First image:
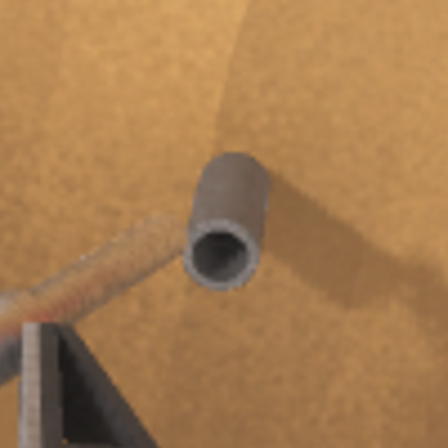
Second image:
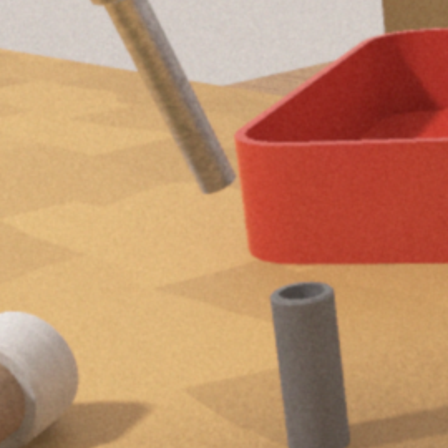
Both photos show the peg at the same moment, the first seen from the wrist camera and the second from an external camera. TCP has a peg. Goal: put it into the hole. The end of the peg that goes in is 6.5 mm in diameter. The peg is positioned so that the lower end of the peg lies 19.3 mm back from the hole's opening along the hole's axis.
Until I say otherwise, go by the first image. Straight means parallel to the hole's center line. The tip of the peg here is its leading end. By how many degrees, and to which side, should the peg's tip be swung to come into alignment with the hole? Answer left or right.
21.2 degrees, left
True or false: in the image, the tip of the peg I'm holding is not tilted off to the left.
True
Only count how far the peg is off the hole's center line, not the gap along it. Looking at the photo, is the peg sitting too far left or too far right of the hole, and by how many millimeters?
Too far left, 7.7 mm
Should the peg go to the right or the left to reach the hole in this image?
The right
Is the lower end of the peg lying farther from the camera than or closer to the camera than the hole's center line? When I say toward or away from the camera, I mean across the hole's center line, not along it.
closer
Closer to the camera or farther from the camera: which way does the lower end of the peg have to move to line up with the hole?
farther
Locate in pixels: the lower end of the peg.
(164,236)
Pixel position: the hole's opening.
(219,256)
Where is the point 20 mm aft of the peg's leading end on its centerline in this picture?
(87,284)
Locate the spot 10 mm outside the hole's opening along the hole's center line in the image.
(213,285)
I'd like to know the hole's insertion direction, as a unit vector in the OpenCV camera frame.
[0.28, -0.42, 0.87]
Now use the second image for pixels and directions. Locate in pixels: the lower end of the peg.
(218,182)
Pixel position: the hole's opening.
(301,291)
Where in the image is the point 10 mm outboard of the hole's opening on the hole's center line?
(295,234)
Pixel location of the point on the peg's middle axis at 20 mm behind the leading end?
(165,79)
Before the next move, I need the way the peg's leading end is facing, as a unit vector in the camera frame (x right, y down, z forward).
[0.35, 0.78, 0.51]
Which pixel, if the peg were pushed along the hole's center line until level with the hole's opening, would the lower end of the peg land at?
(232,293)
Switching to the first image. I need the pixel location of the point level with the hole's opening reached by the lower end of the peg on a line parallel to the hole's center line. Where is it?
(179,183)
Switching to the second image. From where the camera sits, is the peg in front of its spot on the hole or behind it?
behind
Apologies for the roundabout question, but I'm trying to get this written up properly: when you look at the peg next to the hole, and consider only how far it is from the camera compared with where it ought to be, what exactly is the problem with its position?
It's too far from the camera
